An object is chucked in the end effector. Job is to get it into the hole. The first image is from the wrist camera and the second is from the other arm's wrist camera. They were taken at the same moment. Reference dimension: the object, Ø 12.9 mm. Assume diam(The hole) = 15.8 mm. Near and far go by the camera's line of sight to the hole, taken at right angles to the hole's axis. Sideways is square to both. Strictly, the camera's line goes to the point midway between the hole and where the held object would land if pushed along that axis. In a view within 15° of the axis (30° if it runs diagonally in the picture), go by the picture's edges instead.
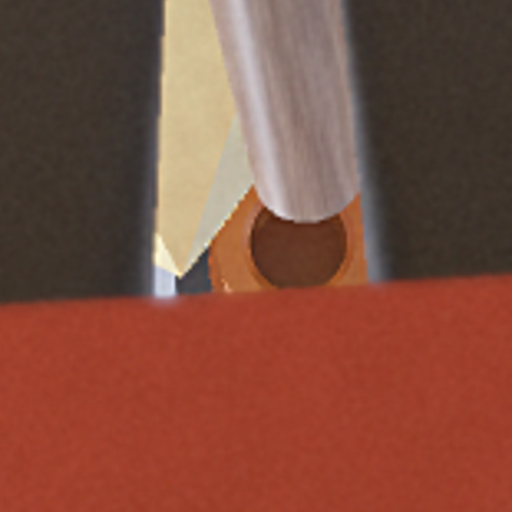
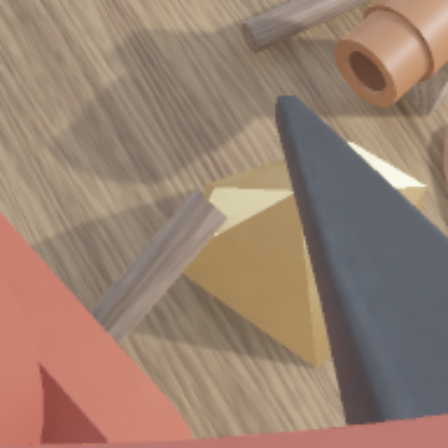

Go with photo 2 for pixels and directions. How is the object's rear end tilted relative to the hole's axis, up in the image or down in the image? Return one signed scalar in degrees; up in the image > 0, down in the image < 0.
-9
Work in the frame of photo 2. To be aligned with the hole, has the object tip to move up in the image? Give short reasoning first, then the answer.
Tip at (211, 203), hole at (364, 73)
Gap along the axis ≈ 67.5 mm
Pushed straight in, it lands at (365, 68)
Its miss has a component of 3.3 px up in the image
Scale that way ≈ 3.14 px/mm
Offset = 3.3 / 3.14 = 1.1 mm
=> No
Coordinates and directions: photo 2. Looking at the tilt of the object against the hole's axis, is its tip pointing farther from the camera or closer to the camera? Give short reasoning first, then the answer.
If it were straight, the object would be seen about 74° from end-on
It's seen about 89° from end-on
Its rear end leans 89 - 74 = 15° farther from the camera, so its tip points closer to the camera
=> Closer
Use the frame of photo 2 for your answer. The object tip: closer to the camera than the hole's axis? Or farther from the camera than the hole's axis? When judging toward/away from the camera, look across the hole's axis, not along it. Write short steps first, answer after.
Tip at (211, 203), hole at (364, 73)
Gap along the axis ≈ 67.5 mm
Pushed straight in, it lands at (365, 68)
Its miss has a component of 4.5 px closer to the camera
Scale that way ≈ 1.52 px/mm
Offset = 4.5 / 1.52 = 3.0 mm
=> Closer
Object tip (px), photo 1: (308, 168)
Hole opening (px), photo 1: (298, 239)
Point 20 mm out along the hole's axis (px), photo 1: (299, 217)
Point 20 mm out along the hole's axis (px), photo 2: (322, 111)
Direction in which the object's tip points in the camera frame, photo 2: [0.65, -0.76, 0.08]
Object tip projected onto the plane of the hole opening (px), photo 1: (301, 260)
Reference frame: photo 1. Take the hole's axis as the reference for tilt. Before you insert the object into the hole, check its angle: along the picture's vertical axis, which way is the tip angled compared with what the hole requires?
Down
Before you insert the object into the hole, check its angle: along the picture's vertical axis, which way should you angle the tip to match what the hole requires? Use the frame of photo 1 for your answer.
Up
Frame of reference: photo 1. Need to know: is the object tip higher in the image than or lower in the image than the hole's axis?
Lower
